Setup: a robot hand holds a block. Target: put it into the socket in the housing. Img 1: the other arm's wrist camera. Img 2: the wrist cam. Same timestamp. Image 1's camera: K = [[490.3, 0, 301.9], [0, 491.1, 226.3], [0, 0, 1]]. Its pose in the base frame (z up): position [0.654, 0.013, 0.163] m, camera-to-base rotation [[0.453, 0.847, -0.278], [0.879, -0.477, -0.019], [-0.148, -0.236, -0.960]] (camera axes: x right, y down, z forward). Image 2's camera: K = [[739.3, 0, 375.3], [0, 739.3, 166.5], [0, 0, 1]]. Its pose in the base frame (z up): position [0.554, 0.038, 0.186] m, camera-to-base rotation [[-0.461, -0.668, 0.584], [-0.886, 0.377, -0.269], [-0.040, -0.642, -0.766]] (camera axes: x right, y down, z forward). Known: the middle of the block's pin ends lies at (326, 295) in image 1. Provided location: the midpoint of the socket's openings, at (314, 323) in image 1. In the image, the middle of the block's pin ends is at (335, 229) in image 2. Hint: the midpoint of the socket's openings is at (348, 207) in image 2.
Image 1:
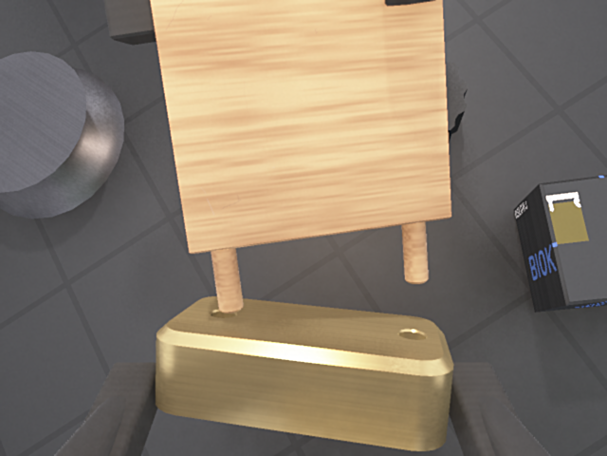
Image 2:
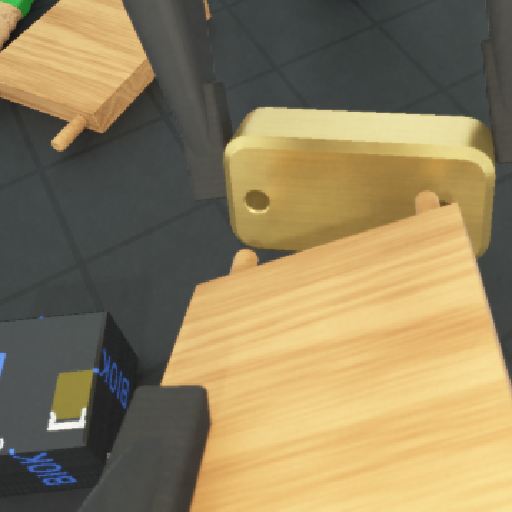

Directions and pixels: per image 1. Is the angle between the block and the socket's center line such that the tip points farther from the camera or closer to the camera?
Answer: Farther
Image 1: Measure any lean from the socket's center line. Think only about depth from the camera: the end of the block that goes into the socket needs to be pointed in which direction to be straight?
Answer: Toward the camera
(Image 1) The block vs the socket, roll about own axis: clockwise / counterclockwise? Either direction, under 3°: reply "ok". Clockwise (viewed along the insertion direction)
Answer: Counterclockwise
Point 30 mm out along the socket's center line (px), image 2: (323, 296)
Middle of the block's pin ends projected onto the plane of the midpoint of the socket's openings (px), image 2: (339, 214)
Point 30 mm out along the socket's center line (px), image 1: (323, 180)
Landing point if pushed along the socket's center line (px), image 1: (325, 321)
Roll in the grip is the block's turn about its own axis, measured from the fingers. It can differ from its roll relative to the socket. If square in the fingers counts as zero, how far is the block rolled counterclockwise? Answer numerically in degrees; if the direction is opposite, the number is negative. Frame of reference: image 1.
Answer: 19
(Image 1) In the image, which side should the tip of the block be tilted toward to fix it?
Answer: Left
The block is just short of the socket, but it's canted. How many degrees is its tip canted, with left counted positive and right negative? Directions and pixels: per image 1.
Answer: -9°
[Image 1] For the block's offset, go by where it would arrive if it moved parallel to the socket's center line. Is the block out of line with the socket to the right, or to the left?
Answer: right
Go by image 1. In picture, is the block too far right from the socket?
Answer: Yes
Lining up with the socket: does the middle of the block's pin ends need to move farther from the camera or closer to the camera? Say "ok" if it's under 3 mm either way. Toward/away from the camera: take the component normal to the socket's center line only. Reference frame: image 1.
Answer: ok
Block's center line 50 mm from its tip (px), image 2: (326, 393)
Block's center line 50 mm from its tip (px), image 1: (302, 47)
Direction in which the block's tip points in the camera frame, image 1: [0.10, 0.97, 0.20]
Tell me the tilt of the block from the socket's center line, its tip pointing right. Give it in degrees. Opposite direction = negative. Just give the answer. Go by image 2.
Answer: -6
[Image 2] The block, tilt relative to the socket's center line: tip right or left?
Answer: Left
